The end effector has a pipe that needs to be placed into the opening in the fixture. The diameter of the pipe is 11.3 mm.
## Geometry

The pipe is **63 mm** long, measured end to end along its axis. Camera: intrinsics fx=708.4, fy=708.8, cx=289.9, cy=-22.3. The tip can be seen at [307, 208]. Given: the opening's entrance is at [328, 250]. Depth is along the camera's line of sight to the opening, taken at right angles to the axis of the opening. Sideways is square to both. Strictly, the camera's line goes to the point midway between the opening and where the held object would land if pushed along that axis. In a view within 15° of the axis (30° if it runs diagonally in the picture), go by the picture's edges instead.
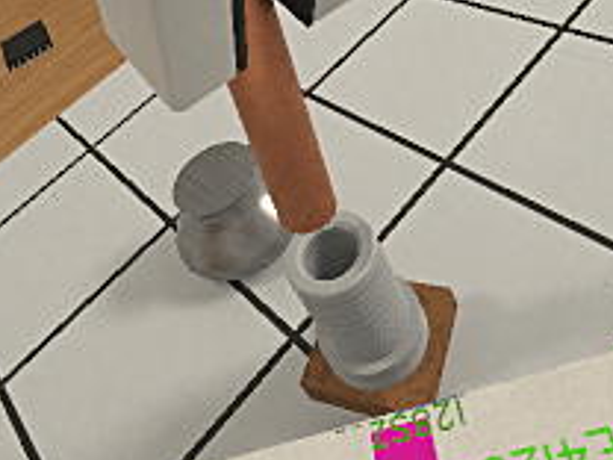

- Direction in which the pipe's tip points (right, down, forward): [0.25, 0.85, 0.47]
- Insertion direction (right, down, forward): [0.36, 0.79, 0.49]
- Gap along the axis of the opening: 13.2 mm
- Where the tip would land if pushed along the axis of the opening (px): [331, 252]
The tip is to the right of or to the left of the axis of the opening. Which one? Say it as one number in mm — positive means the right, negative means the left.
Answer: 0.3
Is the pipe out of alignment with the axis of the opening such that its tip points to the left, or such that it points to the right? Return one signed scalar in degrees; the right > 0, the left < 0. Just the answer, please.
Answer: -7.4
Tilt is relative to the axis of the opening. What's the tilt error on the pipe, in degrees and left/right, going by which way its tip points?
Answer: 7.4° left
